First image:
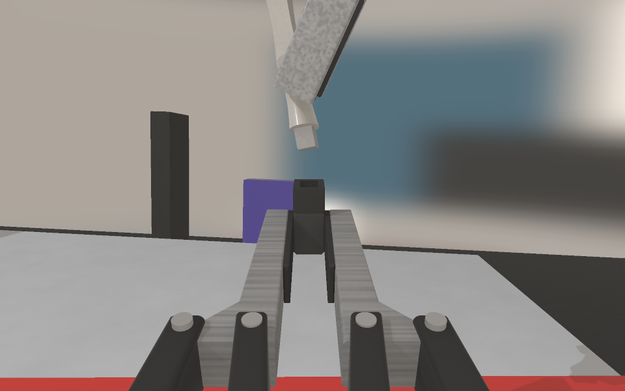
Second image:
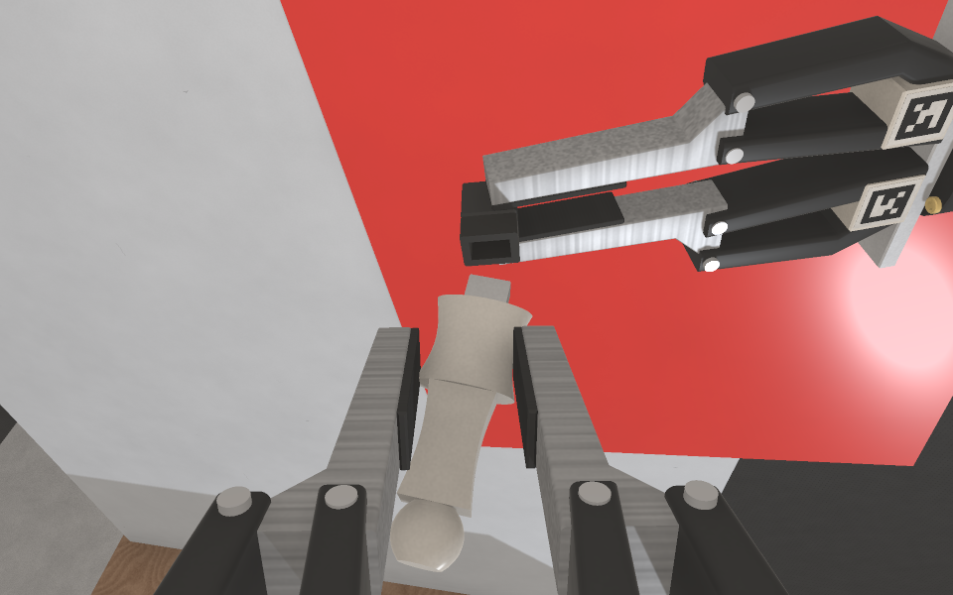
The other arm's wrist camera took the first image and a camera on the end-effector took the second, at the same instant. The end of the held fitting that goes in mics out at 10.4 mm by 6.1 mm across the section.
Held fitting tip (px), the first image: [308, 148]
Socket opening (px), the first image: [308, 183]
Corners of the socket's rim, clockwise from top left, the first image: [300, 180], [317, 180], [318, 187], [299, 187]
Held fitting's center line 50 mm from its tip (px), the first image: [280, 5]
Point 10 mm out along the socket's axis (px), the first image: [308, 155]
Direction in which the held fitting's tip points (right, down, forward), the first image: [0.19, 0.98, 0.01]
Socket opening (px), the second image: [490, 249]
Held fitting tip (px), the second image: [490, 283]
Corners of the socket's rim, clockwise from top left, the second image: [468, 242], [509, 239], [511, 257], [471, 260]
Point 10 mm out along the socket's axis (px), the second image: [490, 276]
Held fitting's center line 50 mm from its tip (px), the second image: [441, 479]
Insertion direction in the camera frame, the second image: [0.02, -0.73, 0.68]
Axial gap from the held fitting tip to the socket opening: 12 mm
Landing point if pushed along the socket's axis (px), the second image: [490, 250]
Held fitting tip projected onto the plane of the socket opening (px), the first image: [308, 183]
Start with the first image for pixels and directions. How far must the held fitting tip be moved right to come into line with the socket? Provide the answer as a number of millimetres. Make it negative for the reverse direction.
0
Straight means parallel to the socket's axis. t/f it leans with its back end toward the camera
false
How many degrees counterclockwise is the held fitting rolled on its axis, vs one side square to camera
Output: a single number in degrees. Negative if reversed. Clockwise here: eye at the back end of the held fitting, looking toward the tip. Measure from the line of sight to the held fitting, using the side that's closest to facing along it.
-7
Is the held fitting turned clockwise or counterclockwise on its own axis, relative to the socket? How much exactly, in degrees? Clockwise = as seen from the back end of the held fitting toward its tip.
Clockwise, 7 degrees
